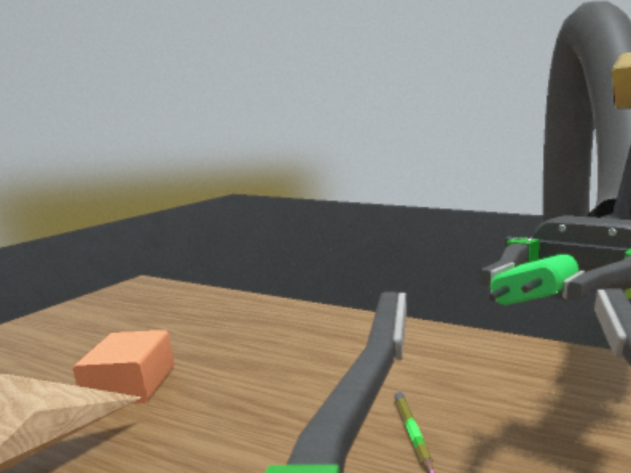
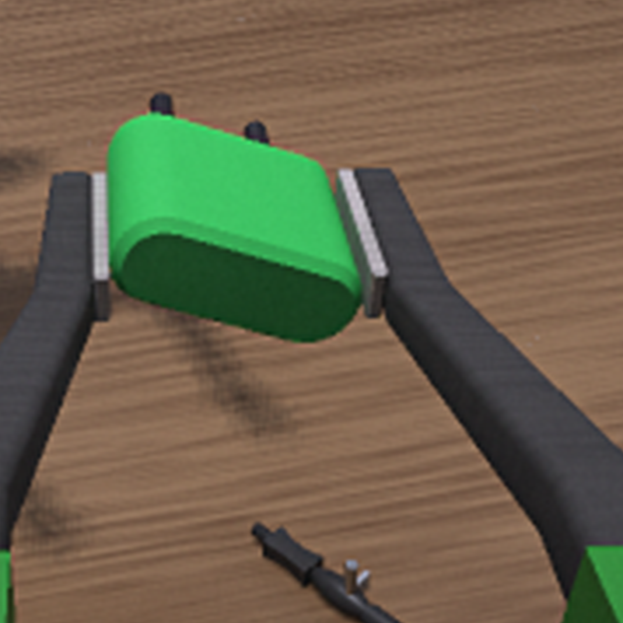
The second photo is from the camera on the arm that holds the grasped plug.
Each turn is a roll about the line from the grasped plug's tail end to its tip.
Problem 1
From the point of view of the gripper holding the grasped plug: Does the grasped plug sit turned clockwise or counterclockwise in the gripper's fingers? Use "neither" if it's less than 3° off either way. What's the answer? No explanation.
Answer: Clockwise
